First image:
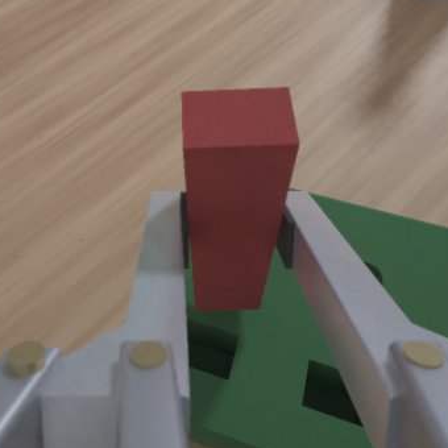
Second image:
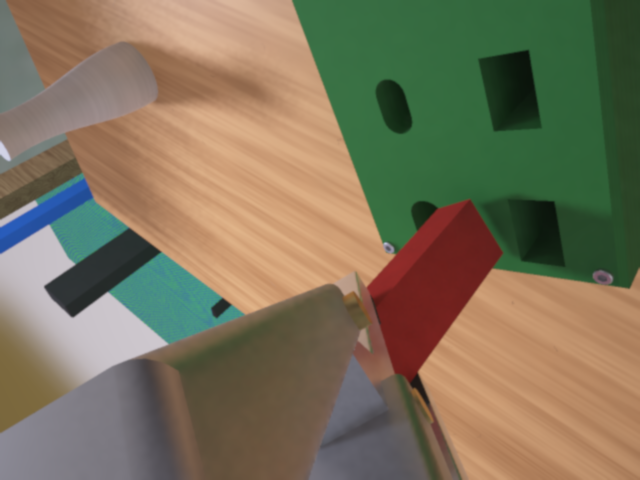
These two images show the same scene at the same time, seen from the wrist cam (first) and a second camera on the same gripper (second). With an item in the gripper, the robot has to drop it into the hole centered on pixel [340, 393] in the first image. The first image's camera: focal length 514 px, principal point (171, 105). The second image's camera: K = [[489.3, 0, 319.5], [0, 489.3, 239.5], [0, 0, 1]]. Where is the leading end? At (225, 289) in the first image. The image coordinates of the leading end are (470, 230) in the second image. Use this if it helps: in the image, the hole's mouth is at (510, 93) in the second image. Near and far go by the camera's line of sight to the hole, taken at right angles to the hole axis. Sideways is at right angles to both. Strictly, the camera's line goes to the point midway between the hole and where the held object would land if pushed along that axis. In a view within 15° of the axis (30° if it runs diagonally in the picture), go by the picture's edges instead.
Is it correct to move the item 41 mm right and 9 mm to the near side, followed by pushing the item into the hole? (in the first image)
No. Roll the item 19 degrees clockwise, as seen from its rear end. Then make that move, and slide it straight in.
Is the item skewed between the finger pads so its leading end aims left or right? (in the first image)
Right
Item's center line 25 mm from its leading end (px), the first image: (227, 259)
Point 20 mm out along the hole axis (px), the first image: (355, 379)
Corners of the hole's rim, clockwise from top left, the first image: (309, 359), (378, 382), (374, 431), (301, 405)
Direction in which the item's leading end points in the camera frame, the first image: [0.06, 0.62, 0.78]
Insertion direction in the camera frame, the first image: [0.06, 0.62, 0.78]
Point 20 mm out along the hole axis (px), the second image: (473, 129)
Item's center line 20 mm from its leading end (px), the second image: (437, 270)
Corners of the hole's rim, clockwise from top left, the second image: (478, 58), (528, 49), (542, 128), (493, 131)
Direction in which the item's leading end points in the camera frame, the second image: [0.62, -0.58, 0.53]
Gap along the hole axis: 7 mm
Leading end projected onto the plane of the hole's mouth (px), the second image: (480, 217)
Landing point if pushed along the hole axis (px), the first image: (225, 297)
